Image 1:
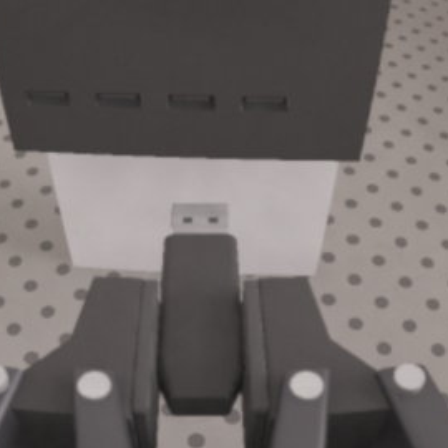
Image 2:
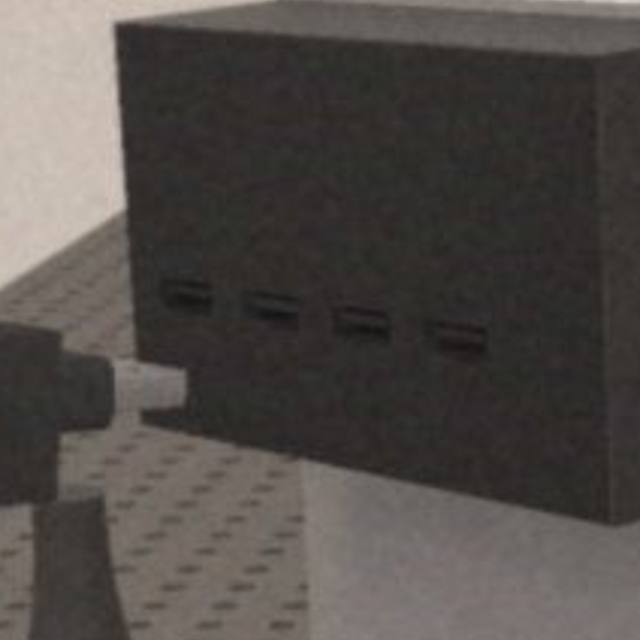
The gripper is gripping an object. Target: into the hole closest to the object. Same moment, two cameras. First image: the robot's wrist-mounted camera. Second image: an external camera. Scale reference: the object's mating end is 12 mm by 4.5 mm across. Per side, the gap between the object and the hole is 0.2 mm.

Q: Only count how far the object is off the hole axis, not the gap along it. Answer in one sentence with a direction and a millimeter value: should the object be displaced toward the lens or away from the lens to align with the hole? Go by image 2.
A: It should be displaced 4 mm away from the lens.
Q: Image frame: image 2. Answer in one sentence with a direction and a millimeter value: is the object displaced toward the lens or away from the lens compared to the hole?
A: It is displaced 4 mm toward the lens.
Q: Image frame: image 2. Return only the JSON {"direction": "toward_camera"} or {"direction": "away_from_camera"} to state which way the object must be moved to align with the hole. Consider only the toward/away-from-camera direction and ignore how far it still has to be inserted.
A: {"direction": "away_from_camera"}
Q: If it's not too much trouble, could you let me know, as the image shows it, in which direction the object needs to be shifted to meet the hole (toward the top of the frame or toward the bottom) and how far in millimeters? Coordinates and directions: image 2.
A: Toward the top of the frame, 2 mm
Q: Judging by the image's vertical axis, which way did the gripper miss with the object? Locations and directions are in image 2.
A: Down
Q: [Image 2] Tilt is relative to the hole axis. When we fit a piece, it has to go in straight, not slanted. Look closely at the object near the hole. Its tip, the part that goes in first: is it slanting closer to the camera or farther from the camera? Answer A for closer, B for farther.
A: B
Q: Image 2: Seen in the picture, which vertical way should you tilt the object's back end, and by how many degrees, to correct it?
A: Down, 6°
